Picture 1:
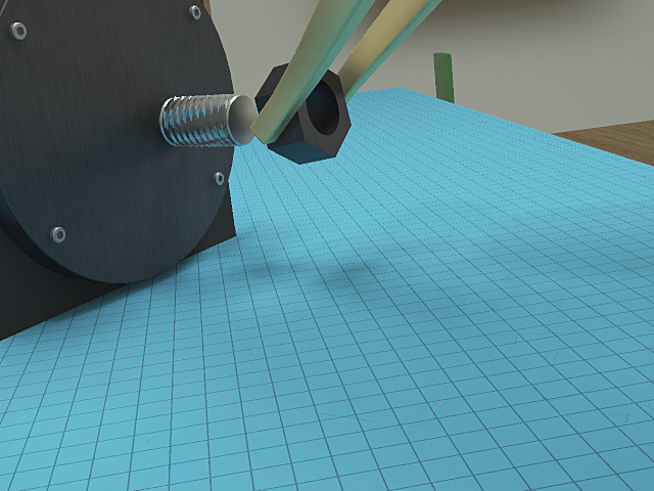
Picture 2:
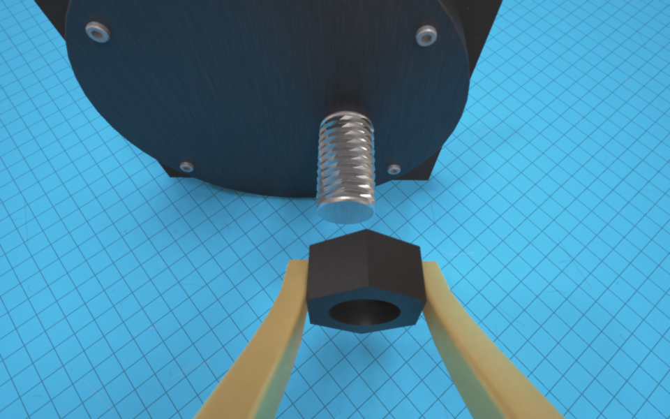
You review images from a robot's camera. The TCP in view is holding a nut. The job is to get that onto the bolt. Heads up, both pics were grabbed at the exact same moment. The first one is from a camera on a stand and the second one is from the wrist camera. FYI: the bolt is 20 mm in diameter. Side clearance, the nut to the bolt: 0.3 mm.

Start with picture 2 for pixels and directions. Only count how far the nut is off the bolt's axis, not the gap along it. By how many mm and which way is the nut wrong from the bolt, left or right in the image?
5 mm right

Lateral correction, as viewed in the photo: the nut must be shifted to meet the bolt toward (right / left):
Left

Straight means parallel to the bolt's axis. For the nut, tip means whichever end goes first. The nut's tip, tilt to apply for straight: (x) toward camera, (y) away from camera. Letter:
x

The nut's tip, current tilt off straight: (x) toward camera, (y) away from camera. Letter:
y
